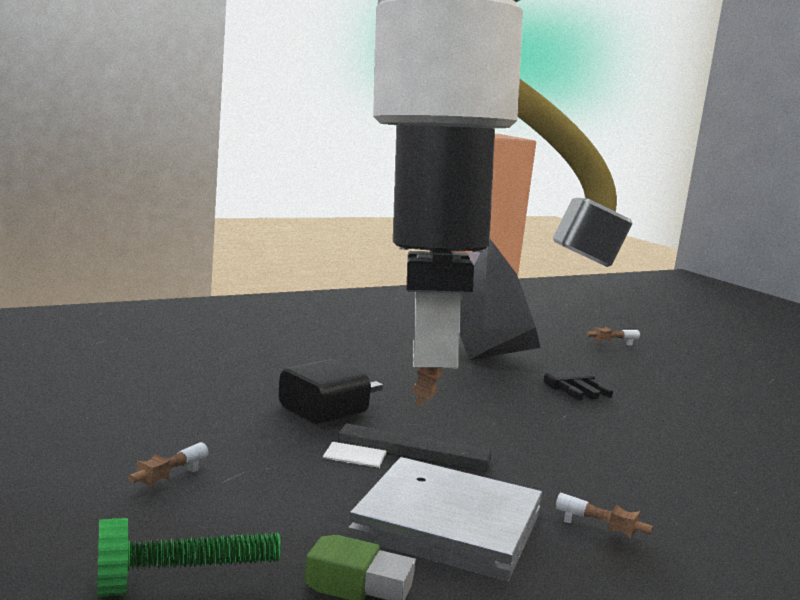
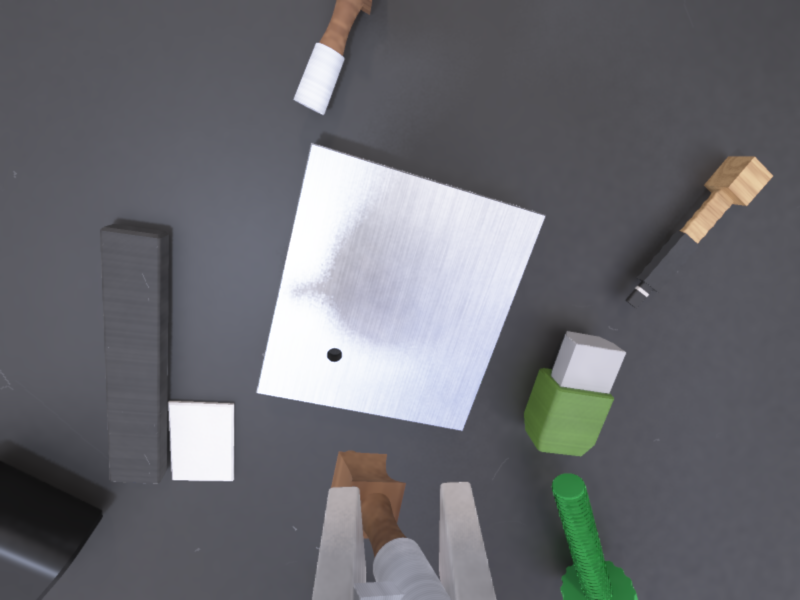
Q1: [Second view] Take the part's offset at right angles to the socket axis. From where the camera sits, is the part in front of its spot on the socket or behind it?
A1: behind

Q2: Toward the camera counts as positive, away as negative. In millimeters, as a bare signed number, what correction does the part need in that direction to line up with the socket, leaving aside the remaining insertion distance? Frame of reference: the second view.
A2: 5

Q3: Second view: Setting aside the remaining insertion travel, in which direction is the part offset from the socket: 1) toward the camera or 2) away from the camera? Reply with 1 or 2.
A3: 2

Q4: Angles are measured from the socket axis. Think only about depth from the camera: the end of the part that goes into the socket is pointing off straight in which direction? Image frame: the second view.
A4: Away from the camera

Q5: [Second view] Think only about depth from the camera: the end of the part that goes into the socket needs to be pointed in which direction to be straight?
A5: Toward the camera

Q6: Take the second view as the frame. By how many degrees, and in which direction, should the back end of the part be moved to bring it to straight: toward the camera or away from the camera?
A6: 12°, away from the camera

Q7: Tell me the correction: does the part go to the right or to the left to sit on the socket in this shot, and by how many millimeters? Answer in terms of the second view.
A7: To the left, 4 millimeters

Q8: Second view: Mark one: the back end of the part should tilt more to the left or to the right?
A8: left

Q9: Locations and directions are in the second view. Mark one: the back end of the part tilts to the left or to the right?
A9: right

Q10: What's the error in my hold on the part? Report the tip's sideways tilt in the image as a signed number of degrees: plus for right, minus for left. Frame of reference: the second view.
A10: -12°
